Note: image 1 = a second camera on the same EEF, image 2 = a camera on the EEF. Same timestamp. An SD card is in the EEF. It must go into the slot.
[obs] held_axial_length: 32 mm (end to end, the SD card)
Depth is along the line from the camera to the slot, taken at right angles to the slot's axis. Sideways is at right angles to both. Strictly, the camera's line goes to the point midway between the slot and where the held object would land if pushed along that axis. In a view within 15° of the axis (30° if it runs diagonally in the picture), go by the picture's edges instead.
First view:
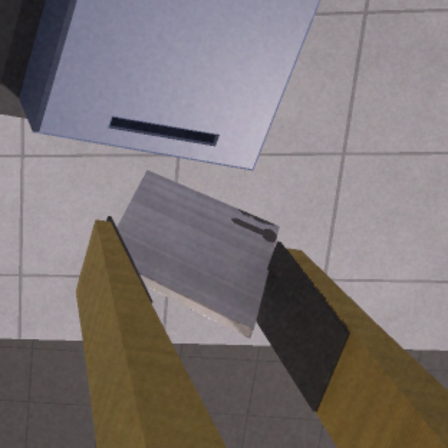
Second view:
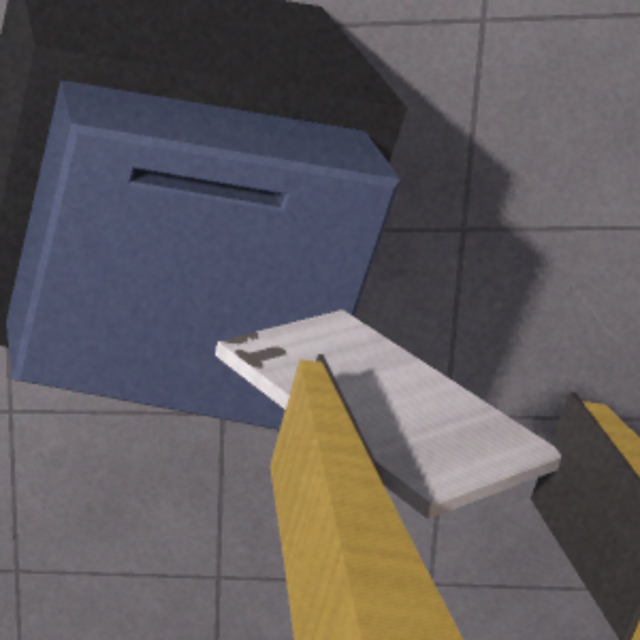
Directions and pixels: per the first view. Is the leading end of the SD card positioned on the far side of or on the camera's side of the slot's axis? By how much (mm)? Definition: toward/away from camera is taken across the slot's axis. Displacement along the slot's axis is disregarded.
5 mm to the camera's side
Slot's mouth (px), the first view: (163, 131)
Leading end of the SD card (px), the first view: (209, 200)
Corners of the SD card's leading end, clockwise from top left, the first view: (147, 169), (279, 225), (276, 234), (144, 177)
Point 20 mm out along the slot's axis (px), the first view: (198, 181)
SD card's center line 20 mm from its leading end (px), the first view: (187, 256)
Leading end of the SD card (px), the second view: (279, 331)
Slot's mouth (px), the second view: (208, 189)
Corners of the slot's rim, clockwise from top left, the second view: (135, 169), (285, 195), (281, 208), (131, 182)
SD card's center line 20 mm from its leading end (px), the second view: (407, 421)
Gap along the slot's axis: 32 mm
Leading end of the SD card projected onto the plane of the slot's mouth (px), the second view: (225, 209)
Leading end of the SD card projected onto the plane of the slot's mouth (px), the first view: (152, 117)
